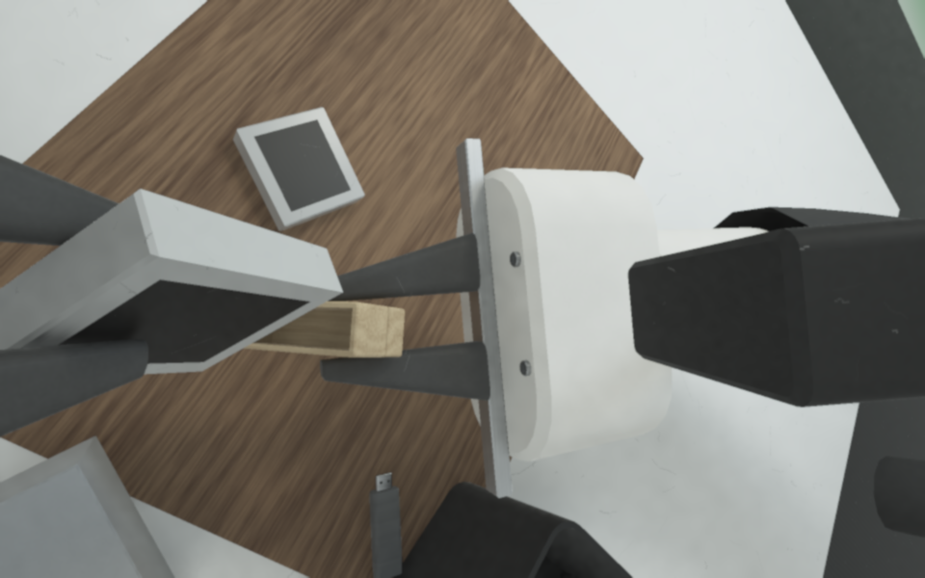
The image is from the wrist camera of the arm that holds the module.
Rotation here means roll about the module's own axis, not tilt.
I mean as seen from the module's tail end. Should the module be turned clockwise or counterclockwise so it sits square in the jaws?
Clockwise

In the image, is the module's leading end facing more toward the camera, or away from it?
Away
